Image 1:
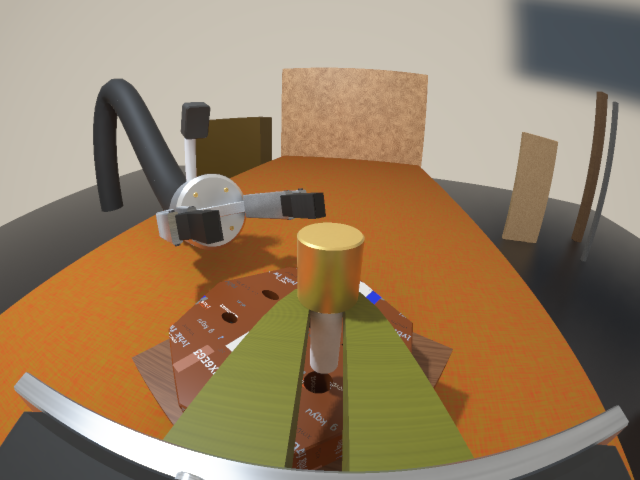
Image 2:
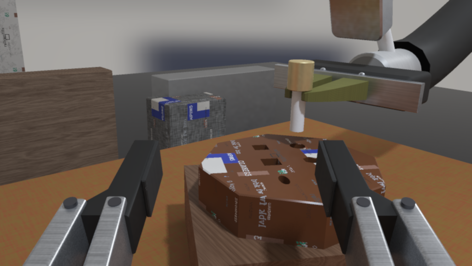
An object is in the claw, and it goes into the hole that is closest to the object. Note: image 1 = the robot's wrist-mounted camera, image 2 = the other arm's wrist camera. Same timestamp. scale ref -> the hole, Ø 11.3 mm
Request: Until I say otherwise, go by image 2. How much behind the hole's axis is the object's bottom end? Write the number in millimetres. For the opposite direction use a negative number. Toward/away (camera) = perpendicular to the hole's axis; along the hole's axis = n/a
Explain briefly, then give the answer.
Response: Image 2: tip at (296,130), hole at (297,145)
Image 1: tip at (324,363), hole at (318,381)
Let g be the gap along the axis, d the offset away from image 2's camera, and s the offset to the right in image 2
s ≈ -1.4 mm
In image 2 it looks 11.2 mm out along the axis: 0.95 g + 0.32 d = 11.2
In image 1 it looks 6.9 mm out along the axis: 0.6 g - 0.68 d - 0.42 s = 6.9
Solving: g = 11.5 mm, d = 0.9 mm
So: 0.9
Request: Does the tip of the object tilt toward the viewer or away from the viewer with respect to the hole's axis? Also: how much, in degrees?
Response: 0 degrees
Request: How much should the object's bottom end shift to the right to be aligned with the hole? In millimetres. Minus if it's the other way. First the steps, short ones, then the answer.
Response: Tip at (296,130), hole at (297,145)
Gap along the axis ≈ 11.5 mm
Pushed straight in, it lands at (295,145)
Its miss has a component of 2.0 px to the left
Scale that way ≈ 1.39 px/mm
Offset = 2.0 / 1.39 = 1.4 mm
So: 1.4
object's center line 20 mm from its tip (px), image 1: (326,321)
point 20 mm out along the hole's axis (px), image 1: (319,346)
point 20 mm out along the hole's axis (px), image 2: (299,119)
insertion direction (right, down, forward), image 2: [-0.02, 0.95, 0.30]
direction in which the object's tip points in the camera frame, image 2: [-0.02, 0.95, 0.30]
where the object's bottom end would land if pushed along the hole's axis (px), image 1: (322,382)
